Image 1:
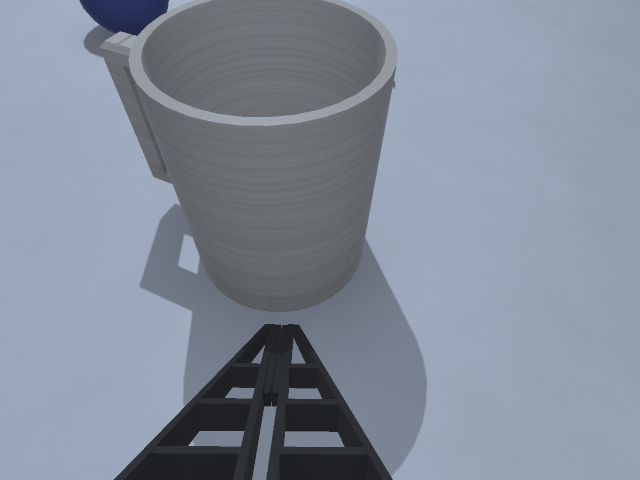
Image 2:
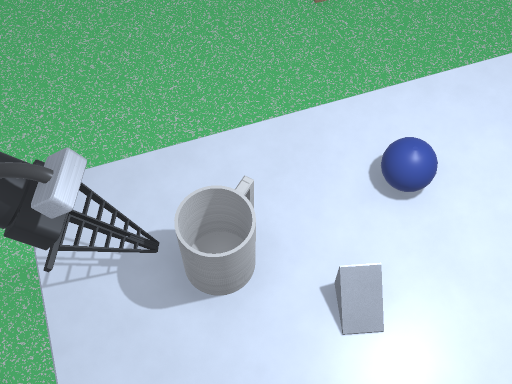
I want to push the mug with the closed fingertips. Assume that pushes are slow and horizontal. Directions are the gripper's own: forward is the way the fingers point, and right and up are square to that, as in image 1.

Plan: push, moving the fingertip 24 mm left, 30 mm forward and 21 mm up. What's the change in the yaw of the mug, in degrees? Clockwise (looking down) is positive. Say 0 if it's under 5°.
10

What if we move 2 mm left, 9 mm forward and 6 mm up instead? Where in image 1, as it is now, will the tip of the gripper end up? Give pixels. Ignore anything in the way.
(278, 303)

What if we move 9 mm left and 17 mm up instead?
(254, 282)
